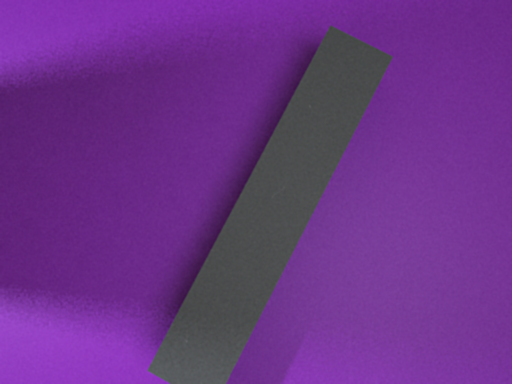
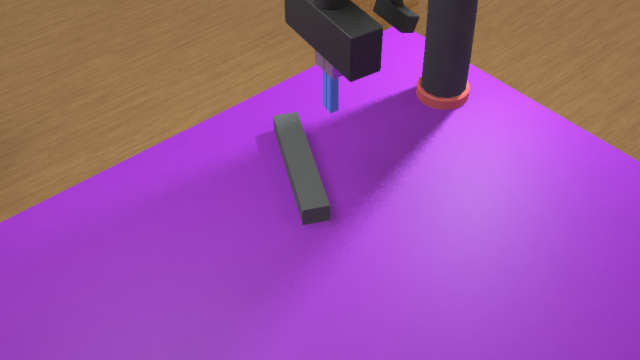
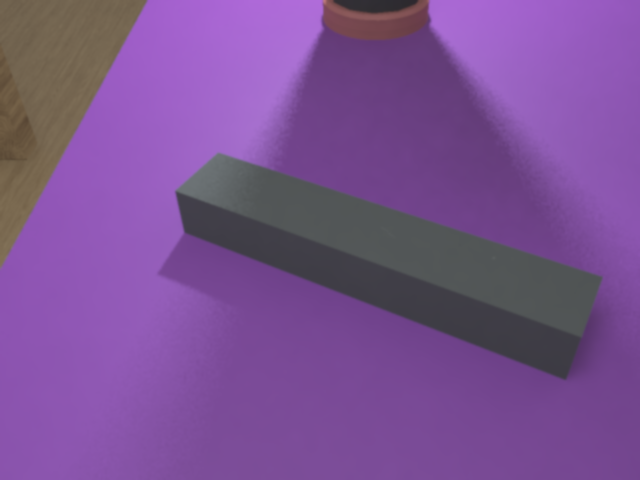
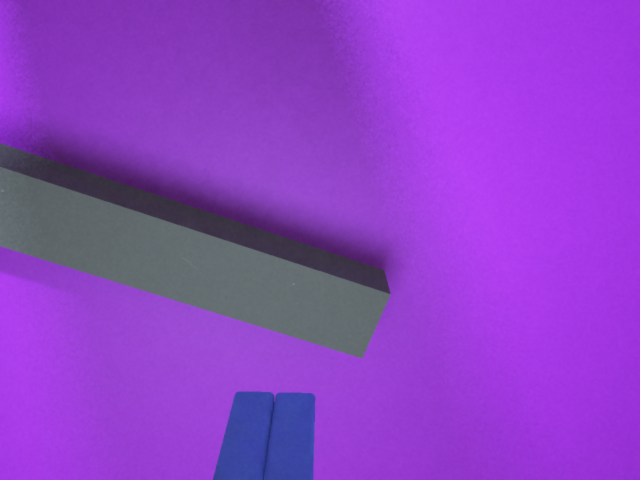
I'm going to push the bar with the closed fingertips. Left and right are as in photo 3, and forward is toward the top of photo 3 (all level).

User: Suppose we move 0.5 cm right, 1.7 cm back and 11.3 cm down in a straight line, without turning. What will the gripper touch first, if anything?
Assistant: Nothing
